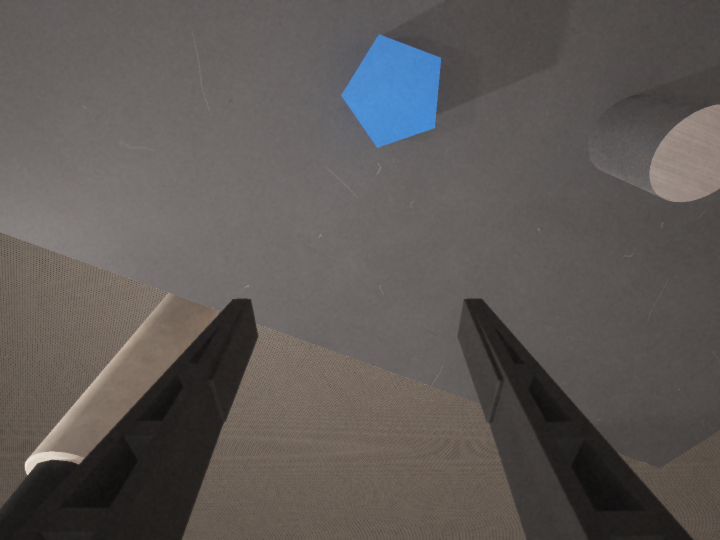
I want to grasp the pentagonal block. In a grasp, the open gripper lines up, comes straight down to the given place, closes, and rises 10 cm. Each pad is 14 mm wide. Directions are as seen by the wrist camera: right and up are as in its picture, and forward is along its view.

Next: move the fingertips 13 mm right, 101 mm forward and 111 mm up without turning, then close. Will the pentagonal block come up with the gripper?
Yes.

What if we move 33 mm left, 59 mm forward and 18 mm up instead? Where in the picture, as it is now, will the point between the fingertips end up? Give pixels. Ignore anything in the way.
[286, 260]

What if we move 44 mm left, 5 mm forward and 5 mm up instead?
[210, 299]

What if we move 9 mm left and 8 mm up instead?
[325, 291]

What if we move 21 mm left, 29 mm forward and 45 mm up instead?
[300, 186]

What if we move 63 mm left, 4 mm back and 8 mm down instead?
[128, 349]

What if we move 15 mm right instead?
[409, 318]

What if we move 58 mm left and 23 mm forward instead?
[193, 309]

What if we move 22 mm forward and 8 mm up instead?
[357, 287]
